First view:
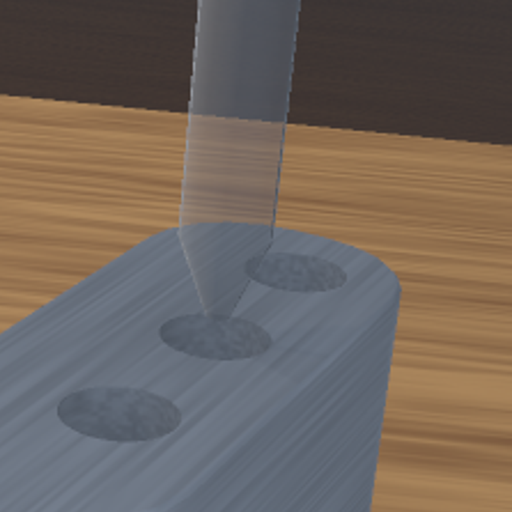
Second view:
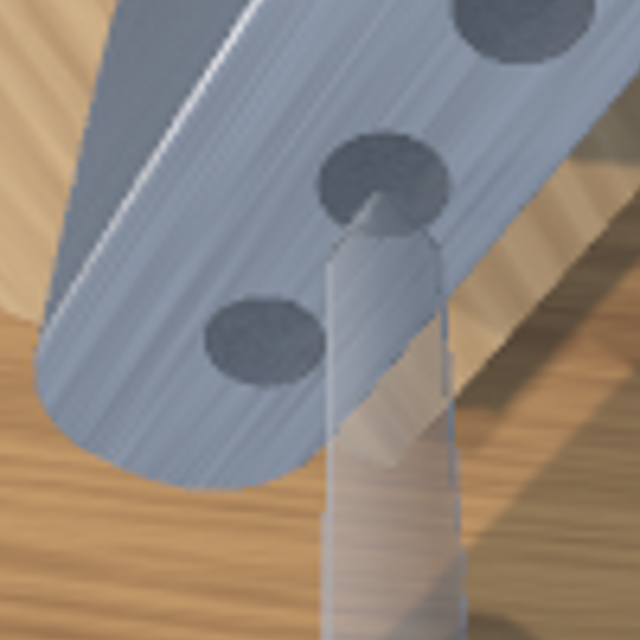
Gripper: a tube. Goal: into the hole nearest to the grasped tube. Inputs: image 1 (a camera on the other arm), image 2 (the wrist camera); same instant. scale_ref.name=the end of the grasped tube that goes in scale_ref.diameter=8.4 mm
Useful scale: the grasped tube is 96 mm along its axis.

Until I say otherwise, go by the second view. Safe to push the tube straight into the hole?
Yes. It's lined up and straight, so guide it straight in.
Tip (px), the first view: (217, 316)
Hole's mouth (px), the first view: (215, 336)
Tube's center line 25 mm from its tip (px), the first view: (245, 42)
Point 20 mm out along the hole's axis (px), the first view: (235, 122)
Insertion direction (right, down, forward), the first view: [-0.09, 0.88, 0.47]
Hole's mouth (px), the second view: (383, 186)
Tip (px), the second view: (384, 201)
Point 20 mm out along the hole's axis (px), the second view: (385, 366)
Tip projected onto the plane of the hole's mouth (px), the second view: (383, 185)
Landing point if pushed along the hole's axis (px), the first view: (215, 336)
